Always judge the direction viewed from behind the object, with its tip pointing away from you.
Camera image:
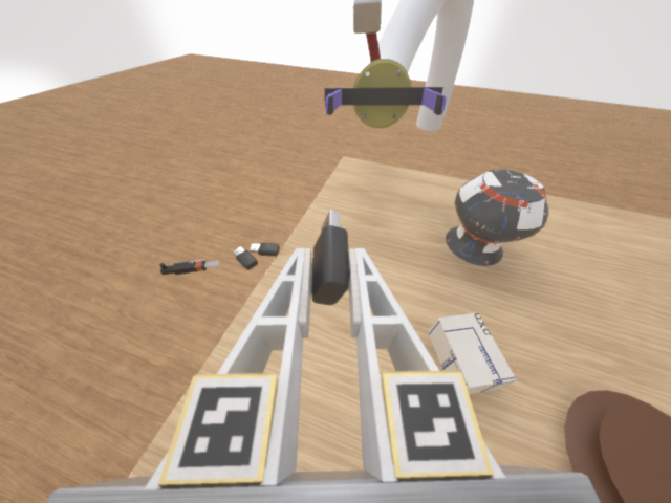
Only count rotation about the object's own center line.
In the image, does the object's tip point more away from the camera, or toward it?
Away
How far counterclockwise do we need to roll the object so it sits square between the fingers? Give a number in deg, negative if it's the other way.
20
